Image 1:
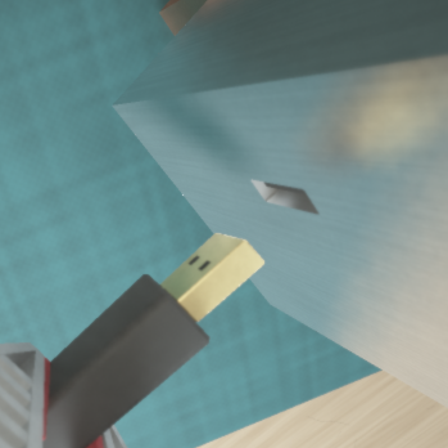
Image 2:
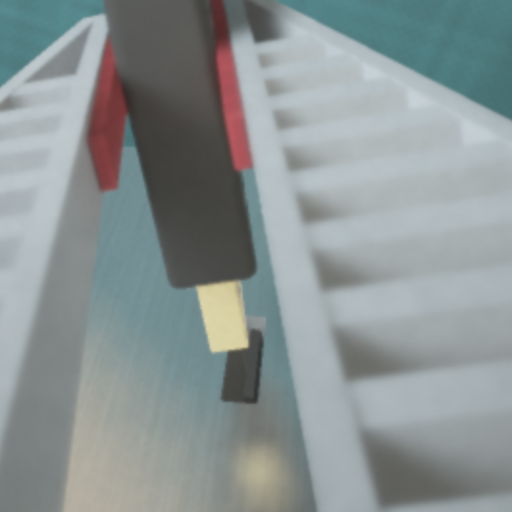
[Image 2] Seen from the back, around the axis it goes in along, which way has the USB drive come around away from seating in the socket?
Counterclockwise
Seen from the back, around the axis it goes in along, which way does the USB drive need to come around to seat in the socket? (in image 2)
Clockwise
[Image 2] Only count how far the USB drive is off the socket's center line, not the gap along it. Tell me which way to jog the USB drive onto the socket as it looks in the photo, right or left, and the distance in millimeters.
Right, 0.9 millimeters
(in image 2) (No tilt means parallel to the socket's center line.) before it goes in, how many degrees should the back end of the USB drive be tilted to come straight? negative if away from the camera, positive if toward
+2°
